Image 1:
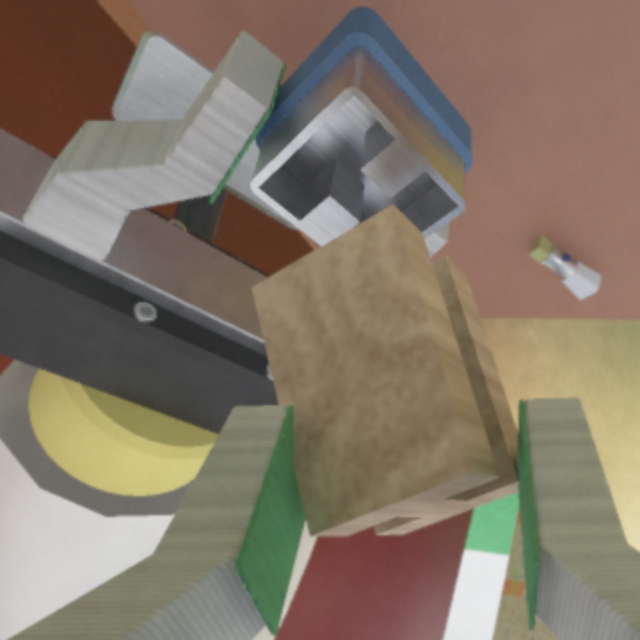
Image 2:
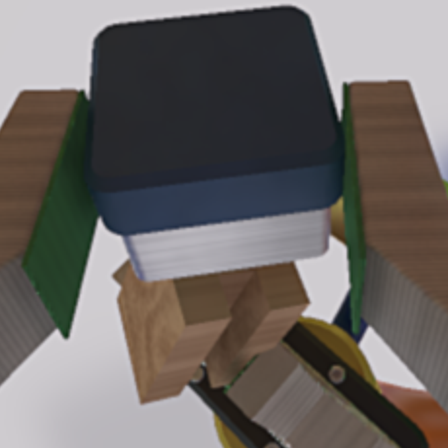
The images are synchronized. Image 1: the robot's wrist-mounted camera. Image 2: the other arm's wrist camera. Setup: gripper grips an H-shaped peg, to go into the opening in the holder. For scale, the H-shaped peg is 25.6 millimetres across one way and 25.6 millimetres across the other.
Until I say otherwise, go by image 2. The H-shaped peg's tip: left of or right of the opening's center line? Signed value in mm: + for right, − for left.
-1
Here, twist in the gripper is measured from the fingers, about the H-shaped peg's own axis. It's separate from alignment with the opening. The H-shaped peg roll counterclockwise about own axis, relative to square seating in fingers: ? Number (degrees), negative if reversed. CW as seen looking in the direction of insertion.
22
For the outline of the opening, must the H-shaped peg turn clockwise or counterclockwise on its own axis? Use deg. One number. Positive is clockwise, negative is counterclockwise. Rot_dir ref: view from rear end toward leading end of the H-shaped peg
-12
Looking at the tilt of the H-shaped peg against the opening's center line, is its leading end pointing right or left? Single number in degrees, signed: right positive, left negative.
22
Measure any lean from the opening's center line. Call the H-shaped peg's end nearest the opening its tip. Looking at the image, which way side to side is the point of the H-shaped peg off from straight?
Right
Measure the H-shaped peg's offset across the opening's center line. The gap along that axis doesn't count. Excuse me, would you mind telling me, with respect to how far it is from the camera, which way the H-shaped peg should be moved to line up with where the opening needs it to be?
Nearer the camera
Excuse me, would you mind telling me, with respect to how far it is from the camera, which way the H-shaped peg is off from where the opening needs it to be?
Too far from the camera
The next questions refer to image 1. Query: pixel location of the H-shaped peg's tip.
(367, 281)
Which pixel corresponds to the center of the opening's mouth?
(360, 197)
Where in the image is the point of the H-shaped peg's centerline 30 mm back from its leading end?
(416, 452)
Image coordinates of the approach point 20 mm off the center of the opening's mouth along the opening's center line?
(350, 273)
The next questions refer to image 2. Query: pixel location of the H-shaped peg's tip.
(231, 254)
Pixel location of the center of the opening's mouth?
(225, 192)
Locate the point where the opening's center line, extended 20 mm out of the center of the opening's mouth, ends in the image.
(236, 259)
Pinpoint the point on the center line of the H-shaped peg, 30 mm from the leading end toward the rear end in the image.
(191, 322)
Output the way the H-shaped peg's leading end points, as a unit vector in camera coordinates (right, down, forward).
[0.36, -0.60, -0.71]
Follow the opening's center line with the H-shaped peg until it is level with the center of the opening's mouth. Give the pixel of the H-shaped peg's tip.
(218, 175)
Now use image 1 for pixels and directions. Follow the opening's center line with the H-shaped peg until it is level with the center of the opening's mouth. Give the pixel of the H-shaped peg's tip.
(377, 189)
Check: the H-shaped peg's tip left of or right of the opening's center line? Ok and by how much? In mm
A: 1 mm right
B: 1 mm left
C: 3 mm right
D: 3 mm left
C
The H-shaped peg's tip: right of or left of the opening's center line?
Right
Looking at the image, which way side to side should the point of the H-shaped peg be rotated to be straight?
Right
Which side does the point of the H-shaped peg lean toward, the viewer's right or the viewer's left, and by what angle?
The viewer's left, 19°
